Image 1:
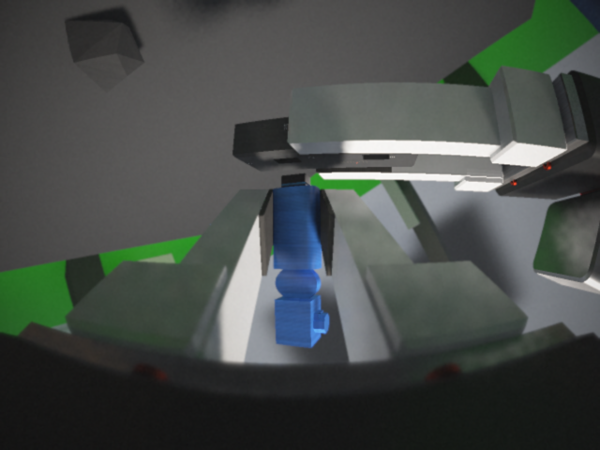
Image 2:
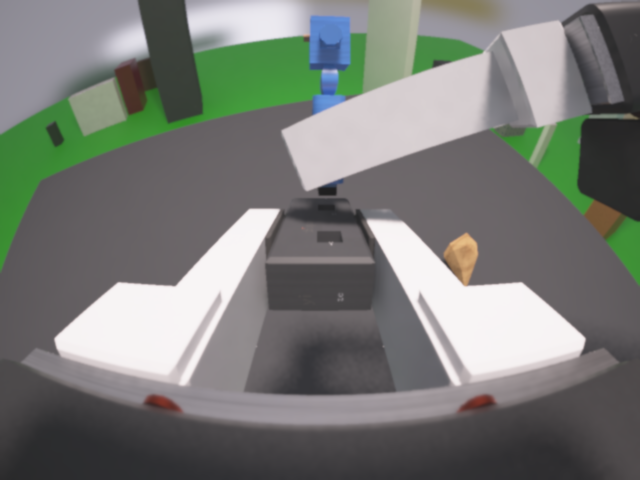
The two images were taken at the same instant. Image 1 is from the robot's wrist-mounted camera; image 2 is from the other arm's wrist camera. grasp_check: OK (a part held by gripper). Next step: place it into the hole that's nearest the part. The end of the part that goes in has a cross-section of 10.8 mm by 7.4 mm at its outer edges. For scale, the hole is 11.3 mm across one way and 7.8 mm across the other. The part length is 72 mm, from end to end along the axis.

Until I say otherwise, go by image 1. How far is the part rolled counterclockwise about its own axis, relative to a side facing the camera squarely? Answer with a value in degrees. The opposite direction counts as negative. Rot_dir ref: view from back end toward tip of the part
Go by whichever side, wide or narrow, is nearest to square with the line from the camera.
20

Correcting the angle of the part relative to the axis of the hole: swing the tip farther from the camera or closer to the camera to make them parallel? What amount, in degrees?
1° closer

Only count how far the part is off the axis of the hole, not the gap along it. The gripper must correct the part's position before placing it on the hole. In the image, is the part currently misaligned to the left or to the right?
To the right

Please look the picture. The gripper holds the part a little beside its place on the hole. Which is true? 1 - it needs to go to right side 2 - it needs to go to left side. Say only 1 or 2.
2

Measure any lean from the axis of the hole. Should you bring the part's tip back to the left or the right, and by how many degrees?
The right, 2°

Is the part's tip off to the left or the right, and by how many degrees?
The left, 2°

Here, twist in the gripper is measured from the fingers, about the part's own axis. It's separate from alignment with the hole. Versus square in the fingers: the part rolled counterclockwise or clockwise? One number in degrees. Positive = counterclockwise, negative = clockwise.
20

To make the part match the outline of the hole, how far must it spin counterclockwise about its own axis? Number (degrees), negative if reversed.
-2

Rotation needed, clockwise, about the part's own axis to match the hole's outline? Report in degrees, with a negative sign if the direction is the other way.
2

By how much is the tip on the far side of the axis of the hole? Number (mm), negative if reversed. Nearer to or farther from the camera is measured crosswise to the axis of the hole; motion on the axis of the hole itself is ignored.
-1.1

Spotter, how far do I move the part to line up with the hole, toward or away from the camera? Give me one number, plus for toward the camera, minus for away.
-1.1 mm

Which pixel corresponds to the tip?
(295, 176)

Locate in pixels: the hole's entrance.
(287, 160)

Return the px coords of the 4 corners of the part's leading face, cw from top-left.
(281, 175), (304, 173), (309, 176), (287, 178)

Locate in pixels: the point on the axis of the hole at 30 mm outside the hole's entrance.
(285, 228)

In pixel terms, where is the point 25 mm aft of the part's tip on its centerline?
(296, 233)

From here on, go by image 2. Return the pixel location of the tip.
(326, 193)

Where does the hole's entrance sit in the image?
(326, 207)

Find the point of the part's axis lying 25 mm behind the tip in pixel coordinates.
(327, 133)

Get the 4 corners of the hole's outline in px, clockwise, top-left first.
(318, 204), (335, 204), (336, 210), (317, 210)

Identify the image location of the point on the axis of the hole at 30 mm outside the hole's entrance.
(327, 138)

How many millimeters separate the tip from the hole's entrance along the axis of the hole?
7.2 mm

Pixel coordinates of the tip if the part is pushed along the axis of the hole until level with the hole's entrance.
(326, 209)

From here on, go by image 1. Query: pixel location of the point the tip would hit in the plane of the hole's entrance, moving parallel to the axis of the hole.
(296, 160)

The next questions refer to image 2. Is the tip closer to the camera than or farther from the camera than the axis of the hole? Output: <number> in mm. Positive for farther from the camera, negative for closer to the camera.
-4.0

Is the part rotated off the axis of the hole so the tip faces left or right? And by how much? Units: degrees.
1° left
